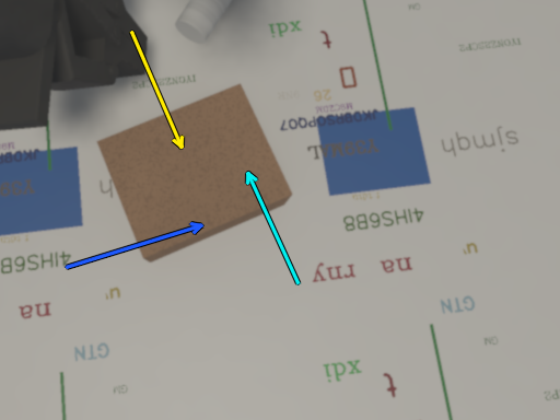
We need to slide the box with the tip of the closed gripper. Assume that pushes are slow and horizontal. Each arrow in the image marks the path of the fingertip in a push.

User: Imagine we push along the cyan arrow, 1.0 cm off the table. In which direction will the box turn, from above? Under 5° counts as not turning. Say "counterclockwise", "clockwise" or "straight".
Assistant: counterclockwise
